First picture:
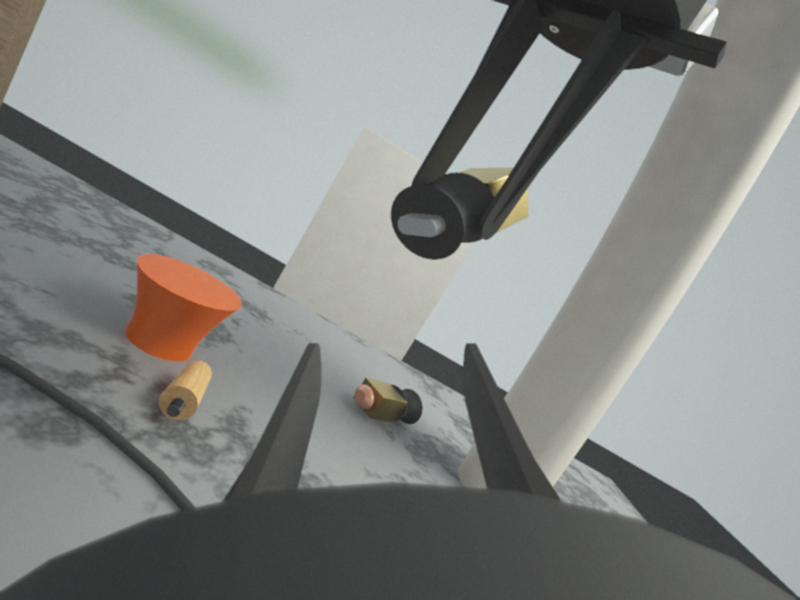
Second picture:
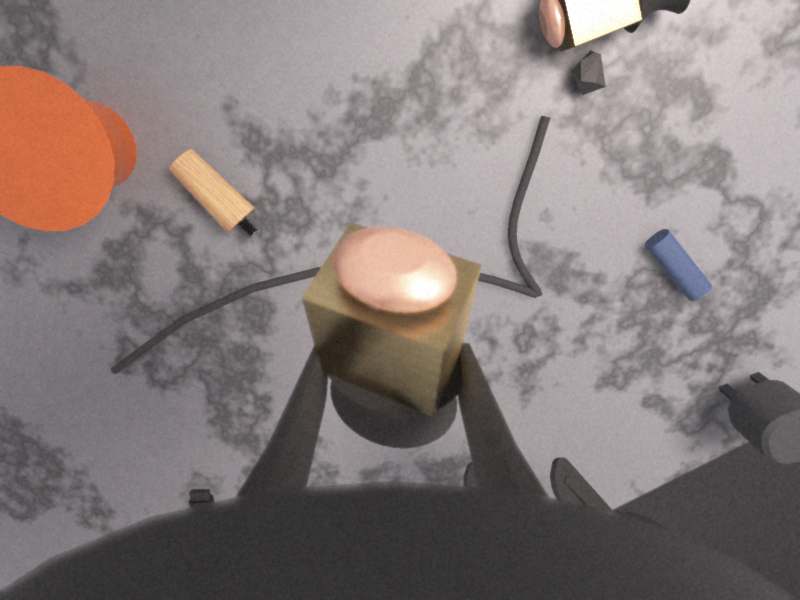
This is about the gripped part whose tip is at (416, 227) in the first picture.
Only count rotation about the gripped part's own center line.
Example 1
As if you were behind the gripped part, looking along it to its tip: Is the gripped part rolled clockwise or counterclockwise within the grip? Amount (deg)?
Clockwise, 23.4°
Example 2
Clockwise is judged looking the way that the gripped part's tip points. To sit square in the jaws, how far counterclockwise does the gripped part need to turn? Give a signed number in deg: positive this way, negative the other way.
23.4
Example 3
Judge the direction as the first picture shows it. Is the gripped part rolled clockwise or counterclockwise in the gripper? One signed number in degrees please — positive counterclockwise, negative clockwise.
23.4
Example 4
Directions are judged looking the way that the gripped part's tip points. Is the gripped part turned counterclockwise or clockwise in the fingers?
Clockwise
